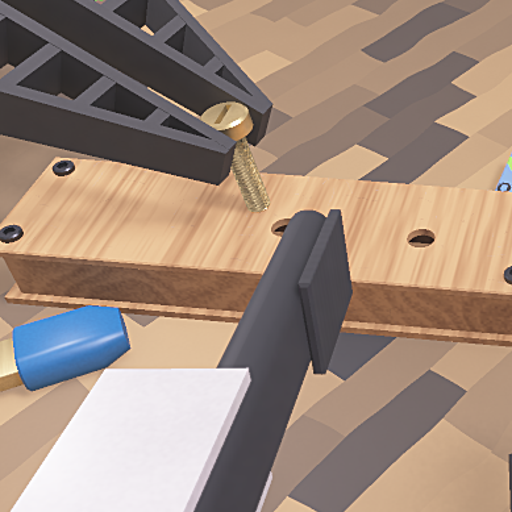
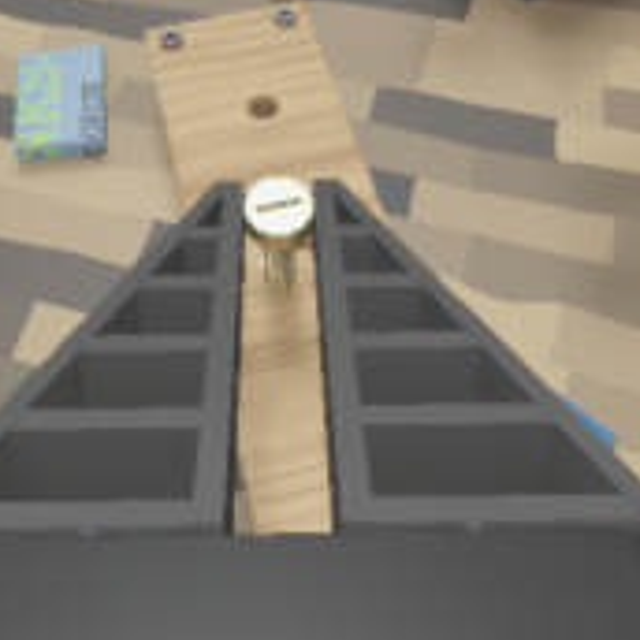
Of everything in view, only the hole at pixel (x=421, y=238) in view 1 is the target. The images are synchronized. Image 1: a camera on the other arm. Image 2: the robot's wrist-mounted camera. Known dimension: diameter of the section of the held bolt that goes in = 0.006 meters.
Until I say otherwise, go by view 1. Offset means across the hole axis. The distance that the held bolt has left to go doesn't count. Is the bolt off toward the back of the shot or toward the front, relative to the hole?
Toward the back

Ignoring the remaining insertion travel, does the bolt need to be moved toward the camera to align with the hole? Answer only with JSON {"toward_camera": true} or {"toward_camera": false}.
{"toward_camera": true}

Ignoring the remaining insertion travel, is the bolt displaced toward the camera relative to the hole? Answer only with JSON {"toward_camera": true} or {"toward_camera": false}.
{"toward_camera": false}

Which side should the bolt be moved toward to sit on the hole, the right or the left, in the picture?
right

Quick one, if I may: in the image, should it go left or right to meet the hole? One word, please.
right

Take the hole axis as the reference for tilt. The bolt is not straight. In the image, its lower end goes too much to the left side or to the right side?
right

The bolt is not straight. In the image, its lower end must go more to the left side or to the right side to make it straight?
left
